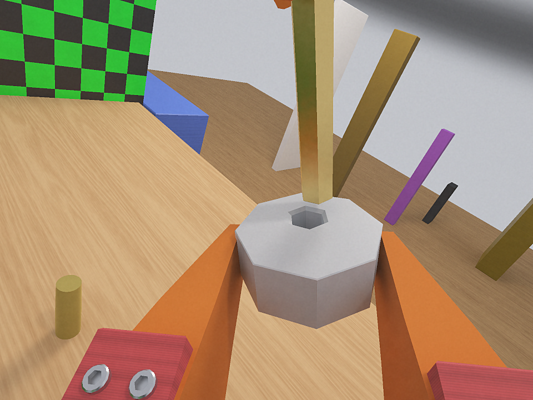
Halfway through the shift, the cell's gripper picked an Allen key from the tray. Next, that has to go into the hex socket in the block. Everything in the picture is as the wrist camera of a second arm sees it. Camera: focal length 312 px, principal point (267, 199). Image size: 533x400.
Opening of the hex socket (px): (307, 216)
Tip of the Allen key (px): (316, 196)
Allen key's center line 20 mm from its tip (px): (315, 131)
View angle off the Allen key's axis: 56.0 degrees
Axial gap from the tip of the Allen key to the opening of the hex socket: 4.2 mm
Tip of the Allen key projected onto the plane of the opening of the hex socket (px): (316, 208)
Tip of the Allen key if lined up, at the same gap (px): (307, 204)

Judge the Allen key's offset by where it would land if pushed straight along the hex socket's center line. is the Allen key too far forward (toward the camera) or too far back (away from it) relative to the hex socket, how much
too far back, 4.5 mm

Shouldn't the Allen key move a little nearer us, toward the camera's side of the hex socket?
Yes

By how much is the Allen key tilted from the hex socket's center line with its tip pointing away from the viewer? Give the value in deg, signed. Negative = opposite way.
5.2

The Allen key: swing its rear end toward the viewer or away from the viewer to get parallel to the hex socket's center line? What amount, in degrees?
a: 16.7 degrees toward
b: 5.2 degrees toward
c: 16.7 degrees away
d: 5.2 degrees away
d

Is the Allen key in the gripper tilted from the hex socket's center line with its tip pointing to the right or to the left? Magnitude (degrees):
1.9 degrees right
